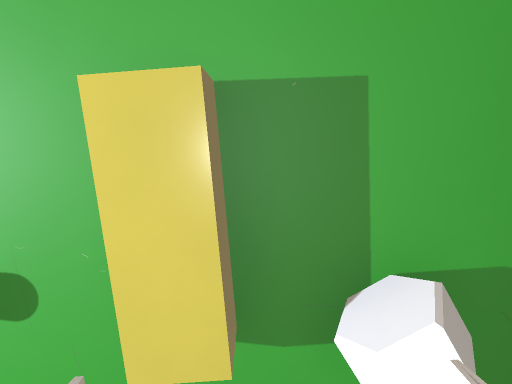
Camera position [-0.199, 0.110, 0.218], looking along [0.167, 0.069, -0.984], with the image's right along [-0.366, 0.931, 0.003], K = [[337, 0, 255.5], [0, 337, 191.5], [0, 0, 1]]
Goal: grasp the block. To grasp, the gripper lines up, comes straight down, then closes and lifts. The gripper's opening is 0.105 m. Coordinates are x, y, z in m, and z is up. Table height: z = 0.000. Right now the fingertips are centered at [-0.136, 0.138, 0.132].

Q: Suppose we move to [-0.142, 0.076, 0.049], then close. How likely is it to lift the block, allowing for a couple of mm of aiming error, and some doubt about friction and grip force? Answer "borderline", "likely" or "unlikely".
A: borderline
